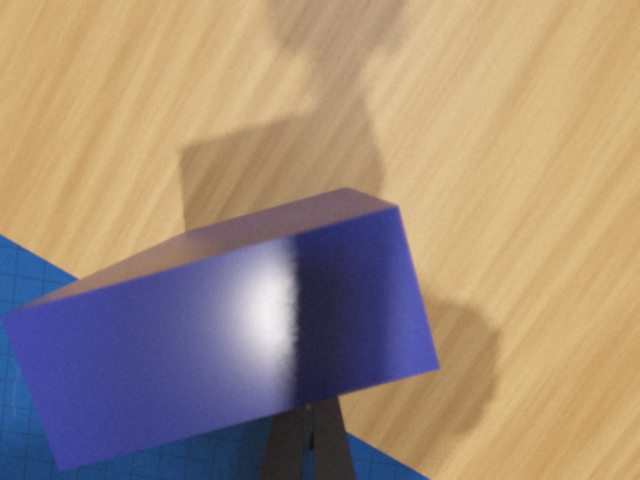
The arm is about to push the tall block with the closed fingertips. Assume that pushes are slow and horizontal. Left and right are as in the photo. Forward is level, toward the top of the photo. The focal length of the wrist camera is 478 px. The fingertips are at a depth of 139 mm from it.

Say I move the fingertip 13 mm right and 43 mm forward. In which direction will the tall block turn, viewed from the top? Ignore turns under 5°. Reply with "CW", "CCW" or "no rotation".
CCW

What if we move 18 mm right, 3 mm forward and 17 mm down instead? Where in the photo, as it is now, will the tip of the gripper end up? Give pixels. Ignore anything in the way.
[364, 364]

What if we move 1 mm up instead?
[308, 400]

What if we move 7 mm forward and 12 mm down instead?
[308, 361]

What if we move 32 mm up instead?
[307, 466]

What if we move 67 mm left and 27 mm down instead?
[116, 363]

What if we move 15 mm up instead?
[308, 425]
